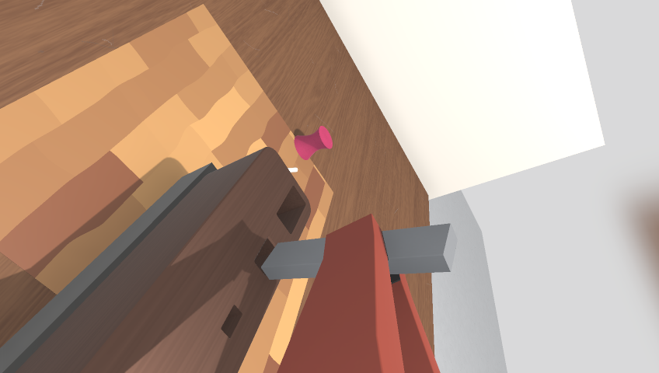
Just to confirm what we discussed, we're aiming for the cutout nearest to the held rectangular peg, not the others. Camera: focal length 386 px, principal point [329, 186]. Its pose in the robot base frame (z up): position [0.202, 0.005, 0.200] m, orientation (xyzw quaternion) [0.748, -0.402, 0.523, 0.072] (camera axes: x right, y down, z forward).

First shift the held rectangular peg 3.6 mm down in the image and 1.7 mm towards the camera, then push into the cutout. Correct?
No. That move goes the wrong way. Swing the held rectangular peg's tail end 8.5° up in the image and 6.4° away from the camera, pivoting on its tip. Move the held rectangular peg 3.6 mm up in the image and 1.7 mm towards the camera. Then slide it straight in.

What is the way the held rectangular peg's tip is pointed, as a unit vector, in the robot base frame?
[0.18, 0.03, -0.98]

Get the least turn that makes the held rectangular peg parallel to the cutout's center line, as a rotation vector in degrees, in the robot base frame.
[-2, 11, 0]

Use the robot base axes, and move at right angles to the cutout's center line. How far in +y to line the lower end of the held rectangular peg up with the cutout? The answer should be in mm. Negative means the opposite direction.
3.8

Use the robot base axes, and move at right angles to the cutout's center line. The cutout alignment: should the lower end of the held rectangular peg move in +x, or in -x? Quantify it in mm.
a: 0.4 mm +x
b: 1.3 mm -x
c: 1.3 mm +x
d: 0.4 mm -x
c

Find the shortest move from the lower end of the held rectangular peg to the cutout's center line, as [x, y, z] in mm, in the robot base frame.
[1.3, 3.8, 0.0]

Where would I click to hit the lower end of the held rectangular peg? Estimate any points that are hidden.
[274, 260]

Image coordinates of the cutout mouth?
[267, 255]

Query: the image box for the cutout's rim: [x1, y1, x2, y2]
[255, 237, 278, 274]

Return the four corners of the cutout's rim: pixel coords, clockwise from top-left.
[268, 237], [278, 250], [265, 274], [255, 261]

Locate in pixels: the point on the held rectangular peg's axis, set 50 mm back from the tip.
[360, 253]

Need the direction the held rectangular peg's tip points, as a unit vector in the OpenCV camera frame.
[-0.82, 0.17, 0.55]

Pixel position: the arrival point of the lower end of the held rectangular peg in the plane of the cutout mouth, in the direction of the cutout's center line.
[271, 261]
